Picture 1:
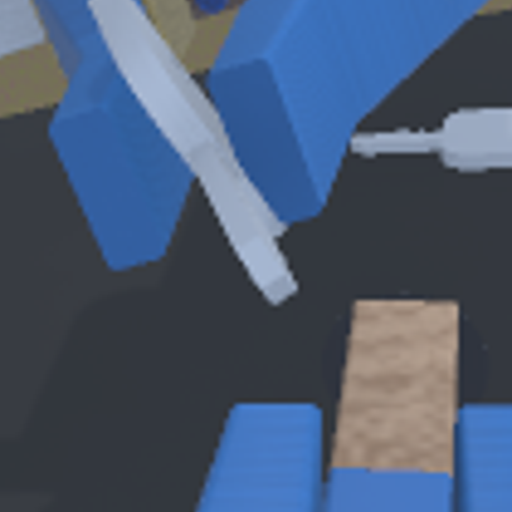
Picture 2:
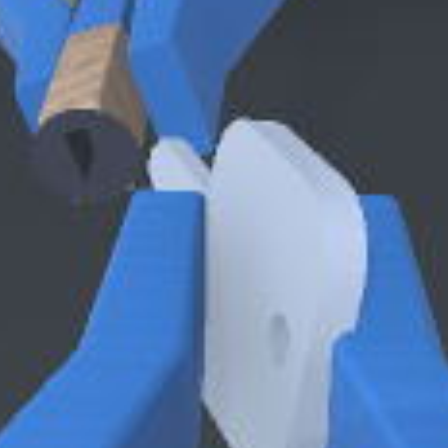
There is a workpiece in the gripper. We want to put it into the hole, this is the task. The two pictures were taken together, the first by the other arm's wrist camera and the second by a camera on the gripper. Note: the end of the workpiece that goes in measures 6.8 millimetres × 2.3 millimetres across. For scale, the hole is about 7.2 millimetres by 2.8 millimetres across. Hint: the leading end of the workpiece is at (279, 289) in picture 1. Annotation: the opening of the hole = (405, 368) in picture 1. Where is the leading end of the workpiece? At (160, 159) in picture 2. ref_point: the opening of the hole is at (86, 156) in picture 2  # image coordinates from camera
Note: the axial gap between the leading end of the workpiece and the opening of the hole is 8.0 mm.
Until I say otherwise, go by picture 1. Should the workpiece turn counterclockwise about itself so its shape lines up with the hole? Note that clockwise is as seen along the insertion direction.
yes
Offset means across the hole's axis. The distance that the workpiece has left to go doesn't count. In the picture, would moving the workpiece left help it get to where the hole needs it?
No
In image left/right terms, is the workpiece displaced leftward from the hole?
Yes
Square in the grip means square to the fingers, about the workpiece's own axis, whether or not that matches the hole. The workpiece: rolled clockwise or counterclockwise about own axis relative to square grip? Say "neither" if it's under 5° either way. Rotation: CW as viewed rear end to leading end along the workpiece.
clockwise
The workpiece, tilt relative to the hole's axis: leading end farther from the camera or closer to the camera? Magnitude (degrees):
farther, 1°
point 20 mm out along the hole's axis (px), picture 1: (416, 243)
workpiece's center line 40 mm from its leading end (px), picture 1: (169, 81)
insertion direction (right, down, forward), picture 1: [-0.06, 0.56, -0.83]
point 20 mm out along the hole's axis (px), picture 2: (58, 263)
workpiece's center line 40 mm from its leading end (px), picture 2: (297, 338)
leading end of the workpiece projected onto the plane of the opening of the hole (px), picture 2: (166, 121)
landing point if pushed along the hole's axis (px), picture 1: (266, 342)
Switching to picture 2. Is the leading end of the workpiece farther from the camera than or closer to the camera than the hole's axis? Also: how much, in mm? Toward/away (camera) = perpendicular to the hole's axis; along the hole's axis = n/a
closer, 7 mm
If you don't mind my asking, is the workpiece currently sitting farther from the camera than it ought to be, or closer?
closer
